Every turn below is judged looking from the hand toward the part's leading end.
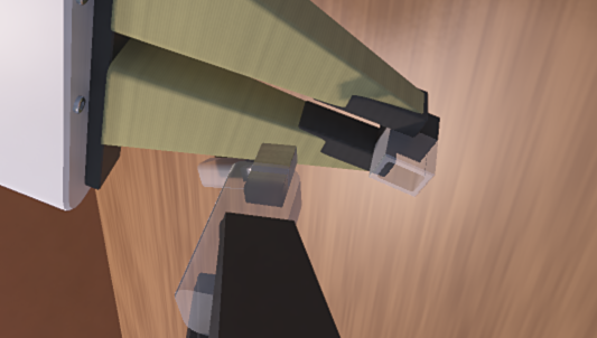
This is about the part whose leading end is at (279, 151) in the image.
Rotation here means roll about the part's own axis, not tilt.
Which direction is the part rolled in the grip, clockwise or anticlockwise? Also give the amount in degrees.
Anticlockwise, 23 deg
